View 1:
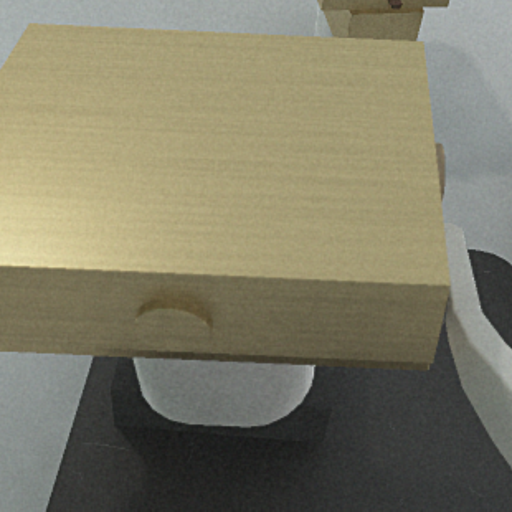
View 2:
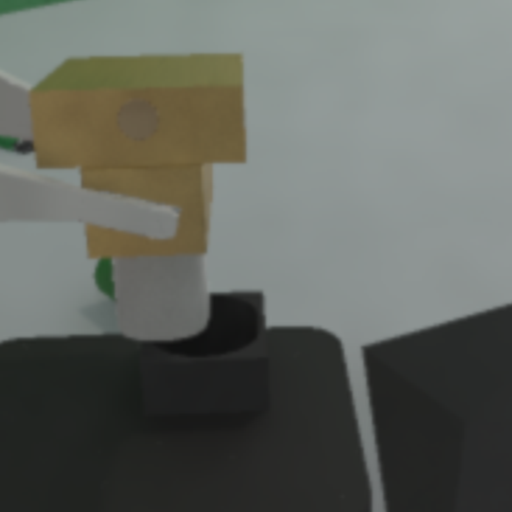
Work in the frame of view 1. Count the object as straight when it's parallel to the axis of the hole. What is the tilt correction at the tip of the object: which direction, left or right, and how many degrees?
Left, 6°
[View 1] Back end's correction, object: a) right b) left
a
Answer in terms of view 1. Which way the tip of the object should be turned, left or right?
It should be turned to the left.
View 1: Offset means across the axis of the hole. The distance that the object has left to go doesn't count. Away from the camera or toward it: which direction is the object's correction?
Away from the camera.
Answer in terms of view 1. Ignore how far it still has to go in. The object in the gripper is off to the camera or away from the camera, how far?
To the camera, 8.7 mm.
